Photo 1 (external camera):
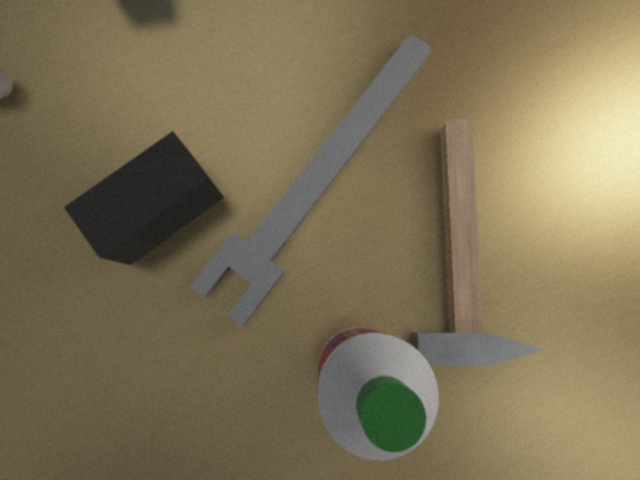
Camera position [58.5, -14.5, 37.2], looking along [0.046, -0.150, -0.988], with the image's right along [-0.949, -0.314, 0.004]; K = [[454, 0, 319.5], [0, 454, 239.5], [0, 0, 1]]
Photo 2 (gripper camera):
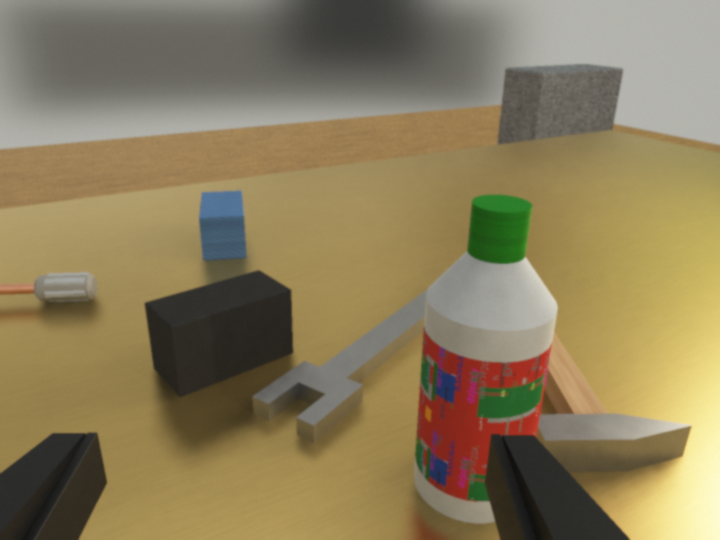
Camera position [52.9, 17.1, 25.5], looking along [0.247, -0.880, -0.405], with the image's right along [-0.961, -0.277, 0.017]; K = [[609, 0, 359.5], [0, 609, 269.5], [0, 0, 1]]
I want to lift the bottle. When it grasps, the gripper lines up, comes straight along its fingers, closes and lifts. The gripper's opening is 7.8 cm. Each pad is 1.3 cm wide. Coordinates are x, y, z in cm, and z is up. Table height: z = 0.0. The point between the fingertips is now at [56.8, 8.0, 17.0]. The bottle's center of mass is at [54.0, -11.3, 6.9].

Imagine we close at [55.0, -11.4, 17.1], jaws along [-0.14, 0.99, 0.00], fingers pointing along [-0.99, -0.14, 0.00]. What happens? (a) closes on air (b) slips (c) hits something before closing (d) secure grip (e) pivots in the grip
b
